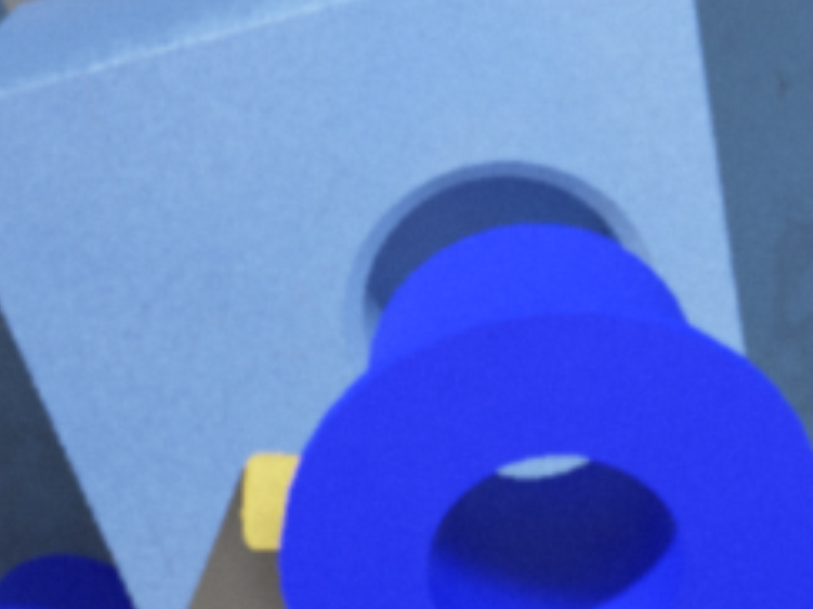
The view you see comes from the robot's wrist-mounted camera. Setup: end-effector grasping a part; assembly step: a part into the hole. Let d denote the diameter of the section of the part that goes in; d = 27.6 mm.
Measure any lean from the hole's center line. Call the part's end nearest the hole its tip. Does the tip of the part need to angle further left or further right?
Further left
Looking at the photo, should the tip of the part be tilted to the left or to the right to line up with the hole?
To the left.
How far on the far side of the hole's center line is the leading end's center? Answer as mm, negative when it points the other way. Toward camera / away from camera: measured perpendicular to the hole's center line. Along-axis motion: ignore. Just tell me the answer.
-5
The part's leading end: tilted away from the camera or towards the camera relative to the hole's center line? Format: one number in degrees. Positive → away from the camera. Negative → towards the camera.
-1
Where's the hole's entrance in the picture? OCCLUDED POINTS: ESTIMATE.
(501, 320)
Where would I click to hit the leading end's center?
(531, 385)
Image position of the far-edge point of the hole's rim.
(531, 440)
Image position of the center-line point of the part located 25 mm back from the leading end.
(552, 549)
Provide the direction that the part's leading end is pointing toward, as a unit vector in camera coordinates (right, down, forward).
[-0.02, -0.58, 0.81]
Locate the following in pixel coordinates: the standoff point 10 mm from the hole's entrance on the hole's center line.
(511, 361)
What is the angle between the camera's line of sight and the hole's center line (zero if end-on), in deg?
23°
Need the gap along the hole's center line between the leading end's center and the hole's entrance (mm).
26 mm
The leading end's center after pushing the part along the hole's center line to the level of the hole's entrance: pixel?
(503, 274)
